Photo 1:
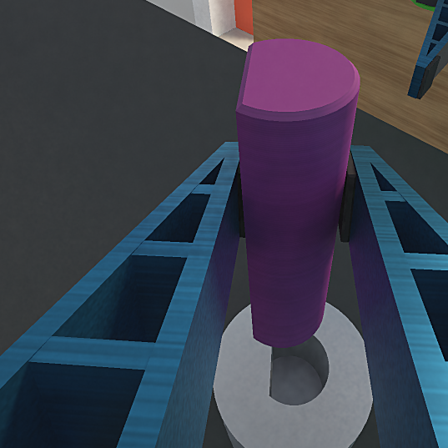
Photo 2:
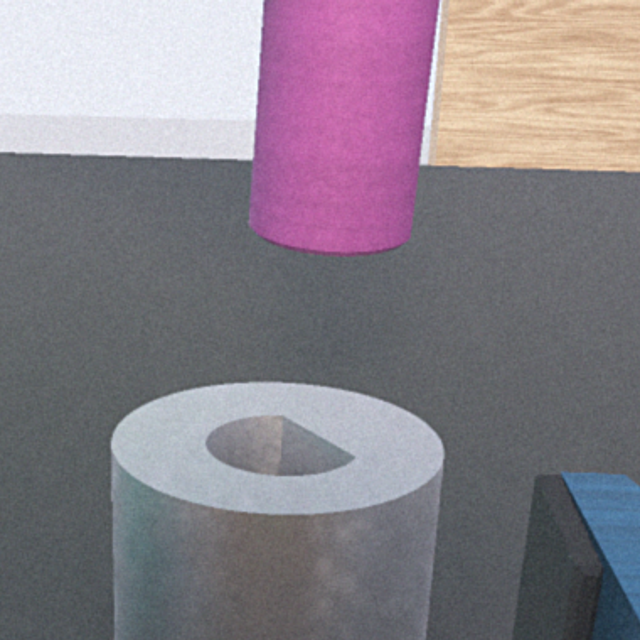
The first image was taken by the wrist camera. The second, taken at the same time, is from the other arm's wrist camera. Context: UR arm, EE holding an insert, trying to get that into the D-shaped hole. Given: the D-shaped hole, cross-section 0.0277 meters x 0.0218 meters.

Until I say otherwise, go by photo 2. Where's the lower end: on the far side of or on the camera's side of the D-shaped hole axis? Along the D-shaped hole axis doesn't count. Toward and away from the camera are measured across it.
Camera's side
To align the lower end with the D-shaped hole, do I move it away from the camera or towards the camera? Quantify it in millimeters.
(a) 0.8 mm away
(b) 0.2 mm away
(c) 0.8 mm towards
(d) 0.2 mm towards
a
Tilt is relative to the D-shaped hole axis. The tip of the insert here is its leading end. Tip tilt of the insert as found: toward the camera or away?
As found, the tip is tilted 3.0° away from the camera.
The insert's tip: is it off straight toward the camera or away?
Away, by 3.0°.
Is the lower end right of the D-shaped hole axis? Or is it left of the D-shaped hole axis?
Right
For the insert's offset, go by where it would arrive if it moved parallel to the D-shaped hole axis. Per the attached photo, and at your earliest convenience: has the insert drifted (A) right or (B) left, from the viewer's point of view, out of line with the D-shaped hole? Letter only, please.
A
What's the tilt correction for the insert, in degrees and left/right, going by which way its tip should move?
2.1° right
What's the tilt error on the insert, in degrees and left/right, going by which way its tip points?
2.1° left
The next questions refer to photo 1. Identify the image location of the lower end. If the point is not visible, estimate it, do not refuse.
x=280, y=305
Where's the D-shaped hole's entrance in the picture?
x=292, y=363
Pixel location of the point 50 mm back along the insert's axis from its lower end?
x=282, y=201
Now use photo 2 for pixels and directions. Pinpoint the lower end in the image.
x=330, y=231
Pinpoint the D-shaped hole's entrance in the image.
x=282, y=444
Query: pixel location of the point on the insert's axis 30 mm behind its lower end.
x=347, y=44
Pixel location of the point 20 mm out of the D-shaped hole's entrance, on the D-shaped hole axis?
x=286, y=338
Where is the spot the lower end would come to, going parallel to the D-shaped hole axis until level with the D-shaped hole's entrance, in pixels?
x=318, y=447
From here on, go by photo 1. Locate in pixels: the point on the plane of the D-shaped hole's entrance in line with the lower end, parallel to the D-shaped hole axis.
x=280, y=350
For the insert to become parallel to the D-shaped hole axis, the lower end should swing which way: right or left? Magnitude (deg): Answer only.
0.0 degrees
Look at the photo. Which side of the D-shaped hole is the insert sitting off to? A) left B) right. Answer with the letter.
A
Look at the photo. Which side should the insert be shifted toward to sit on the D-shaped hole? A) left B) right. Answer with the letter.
B
